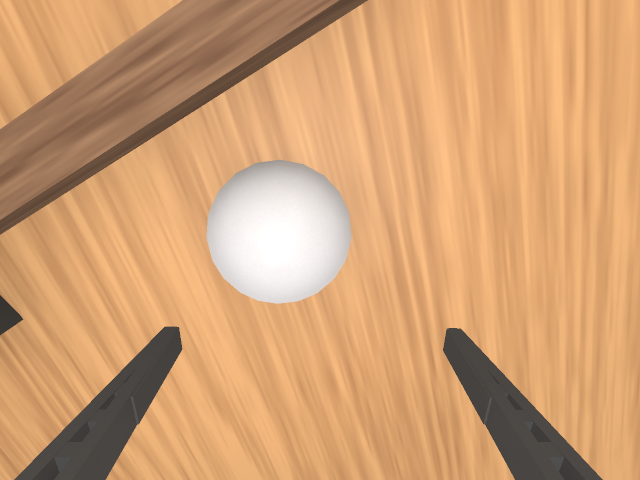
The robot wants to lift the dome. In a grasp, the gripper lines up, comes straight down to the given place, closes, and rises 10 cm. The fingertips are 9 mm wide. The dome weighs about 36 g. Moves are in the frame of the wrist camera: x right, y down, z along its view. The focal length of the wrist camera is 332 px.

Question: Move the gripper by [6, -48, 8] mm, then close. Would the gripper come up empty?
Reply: Yes
